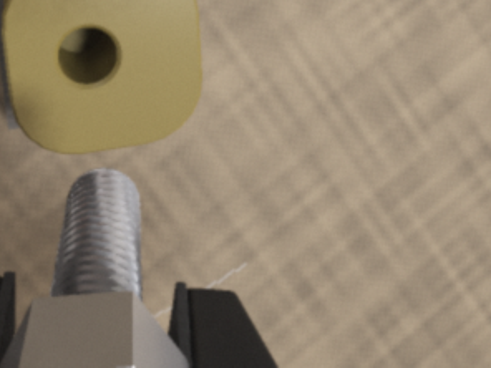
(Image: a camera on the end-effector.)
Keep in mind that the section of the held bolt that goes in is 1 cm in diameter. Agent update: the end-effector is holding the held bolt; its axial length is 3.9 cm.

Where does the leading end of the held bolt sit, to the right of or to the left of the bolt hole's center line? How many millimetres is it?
3.9 mm left
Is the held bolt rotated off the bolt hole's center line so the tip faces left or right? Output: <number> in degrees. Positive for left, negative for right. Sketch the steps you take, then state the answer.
Tip at (103, 199)
20 mm back along its center line: (96, 298)
If it were straight, that would be at (127, 296)
The difference has a component of 30.9 px left
At about 9.52 px/mm, that's 30.9 / 9.52 = 3.2 mm
Its back end leans asin(3.2 / 20) = 9° that way, so its tip points right
Answer: -9
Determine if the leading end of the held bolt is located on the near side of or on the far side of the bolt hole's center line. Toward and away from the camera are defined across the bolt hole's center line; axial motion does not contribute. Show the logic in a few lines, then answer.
Tip at (103, 199), bolt hole at (88, 57)
Gap along the axis ≈ 38.8 mm
Pushed straight in, it lands at (77, 93)
Its miss has a component of 31.7 px to the far side
Scale that way ≈ 4.97 px/mm
Offset = 31.7 / 4.97 = 6.4 mm
Answer: far side
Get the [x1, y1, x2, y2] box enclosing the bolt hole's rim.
[57, 28, 117, 85]
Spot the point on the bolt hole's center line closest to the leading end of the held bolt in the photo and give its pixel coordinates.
(119, 148)
